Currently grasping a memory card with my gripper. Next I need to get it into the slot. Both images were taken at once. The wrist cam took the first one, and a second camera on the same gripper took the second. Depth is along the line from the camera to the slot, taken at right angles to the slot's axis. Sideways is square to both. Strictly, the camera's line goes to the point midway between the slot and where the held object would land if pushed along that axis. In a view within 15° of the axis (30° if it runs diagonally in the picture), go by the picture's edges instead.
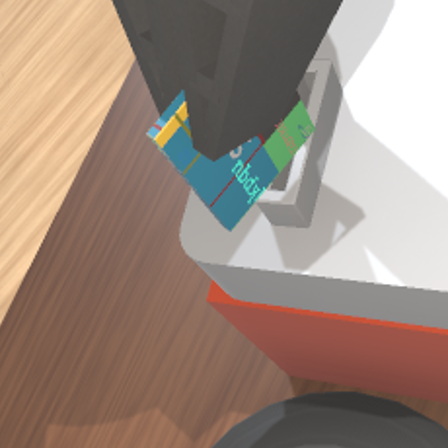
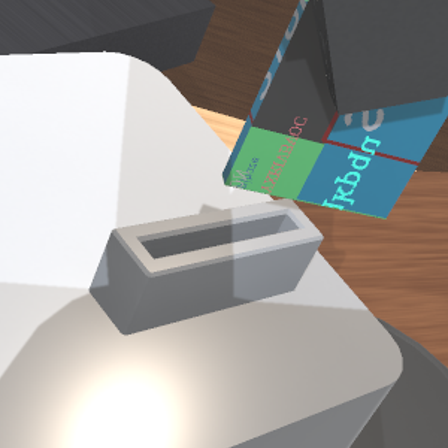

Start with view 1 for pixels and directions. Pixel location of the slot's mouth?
[292, 129]
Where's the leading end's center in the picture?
[269, 178]
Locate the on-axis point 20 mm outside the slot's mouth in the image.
[258, 65]
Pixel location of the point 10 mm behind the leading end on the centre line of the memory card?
[251, 150]
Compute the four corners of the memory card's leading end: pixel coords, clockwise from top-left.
[307, 124], [315, 130], [230, 232], [223, 226]
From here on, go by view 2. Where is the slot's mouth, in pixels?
[226, 232]
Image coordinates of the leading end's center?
[306, 198]
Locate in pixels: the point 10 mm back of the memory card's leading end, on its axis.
[336, 140]
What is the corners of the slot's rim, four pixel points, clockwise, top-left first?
[141, 239], [288, 211], [301, 226], [154, 256]
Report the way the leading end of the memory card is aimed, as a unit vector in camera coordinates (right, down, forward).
[-0.44, 0.63, 0.64]
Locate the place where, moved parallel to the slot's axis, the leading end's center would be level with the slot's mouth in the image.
[295, 219]
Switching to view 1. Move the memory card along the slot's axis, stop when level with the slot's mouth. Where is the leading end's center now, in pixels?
[275, 188]
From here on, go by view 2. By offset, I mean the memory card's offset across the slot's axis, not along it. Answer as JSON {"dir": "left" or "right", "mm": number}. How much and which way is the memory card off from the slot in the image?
{"dir": "right", "mm": 7}
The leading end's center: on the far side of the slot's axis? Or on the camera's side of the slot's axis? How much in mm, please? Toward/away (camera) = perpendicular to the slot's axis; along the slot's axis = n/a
10 mm to the far side
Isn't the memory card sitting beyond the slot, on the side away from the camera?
Yes
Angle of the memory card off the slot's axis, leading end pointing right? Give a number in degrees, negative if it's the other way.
0
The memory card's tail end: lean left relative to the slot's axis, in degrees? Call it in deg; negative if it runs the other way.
0
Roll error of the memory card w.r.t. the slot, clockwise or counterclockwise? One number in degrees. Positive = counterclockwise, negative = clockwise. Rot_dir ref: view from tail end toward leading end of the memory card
-27
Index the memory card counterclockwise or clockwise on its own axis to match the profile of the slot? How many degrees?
27° counterclockwise
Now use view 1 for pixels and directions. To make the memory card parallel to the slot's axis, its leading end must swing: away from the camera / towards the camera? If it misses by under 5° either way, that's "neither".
neither
